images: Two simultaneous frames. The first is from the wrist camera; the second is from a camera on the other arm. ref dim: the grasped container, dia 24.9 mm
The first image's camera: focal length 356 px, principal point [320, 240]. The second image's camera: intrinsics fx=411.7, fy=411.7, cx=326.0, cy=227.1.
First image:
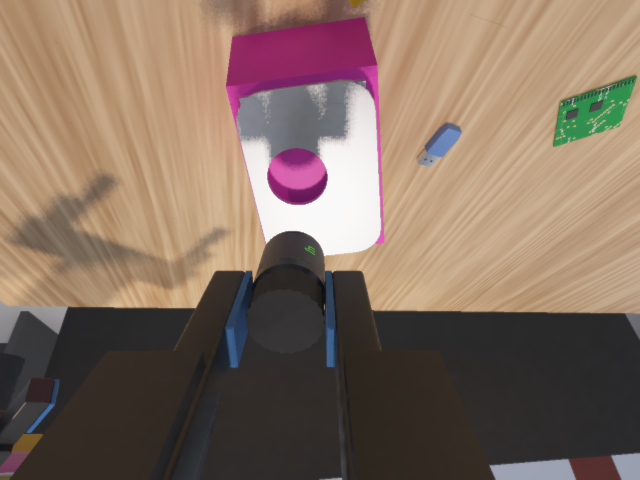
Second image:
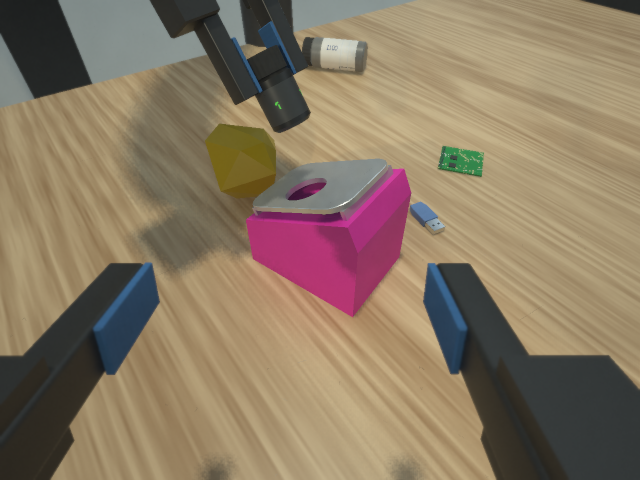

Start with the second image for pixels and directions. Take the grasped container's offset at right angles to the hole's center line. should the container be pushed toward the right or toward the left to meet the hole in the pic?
toward the left
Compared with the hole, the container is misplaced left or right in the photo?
Right
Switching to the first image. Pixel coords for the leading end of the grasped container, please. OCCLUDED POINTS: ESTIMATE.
[293, 256]
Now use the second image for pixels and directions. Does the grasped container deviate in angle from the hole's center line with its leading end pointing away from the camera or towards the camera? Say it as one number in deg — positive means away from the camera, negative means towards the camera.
-6.0
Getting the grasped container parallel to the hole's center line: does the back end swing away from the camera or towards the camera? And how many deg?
6.0° towards
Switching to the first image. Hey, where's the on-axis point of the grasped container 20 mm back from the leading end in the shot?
[290, 282]
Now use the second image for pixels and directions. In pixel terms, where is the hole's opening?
[305, 188]
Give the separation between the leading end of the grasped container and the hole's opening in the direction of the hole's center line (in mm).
45.5
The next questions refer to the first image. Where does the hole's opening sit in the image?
[297, 178]
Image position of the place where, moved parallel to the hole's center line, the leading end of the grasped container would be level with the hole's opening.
[298, 206]
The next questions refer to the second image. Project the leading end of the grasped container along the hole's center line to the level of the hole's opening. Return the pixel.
[320, 190]
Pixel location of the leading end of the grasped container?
[293, 124]
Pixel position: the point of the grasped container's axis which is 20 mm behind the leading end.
[277, 93]
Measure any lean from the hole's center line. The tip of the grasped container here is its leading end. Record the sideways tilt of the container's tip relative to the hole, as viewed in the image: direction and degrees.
Right, 4.3°
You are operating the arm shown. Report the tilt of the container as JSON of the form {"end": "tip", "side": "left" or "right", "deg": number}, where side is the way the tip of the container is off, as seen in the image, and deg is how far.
{"end": "tip", "side": "right", "deg": 4.3}
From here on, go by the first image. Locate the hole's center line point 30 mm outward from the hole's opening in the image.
[294, 205]
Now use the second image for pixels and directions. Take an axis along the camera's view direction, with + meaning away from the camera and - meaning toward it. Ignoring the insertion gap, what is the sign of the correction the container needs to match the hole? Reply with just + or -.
+
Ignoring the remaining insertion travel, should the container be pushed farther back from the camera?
Yes.
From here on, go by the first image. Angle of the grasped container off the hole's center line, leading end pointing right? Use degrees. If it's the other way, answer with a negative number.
1.1
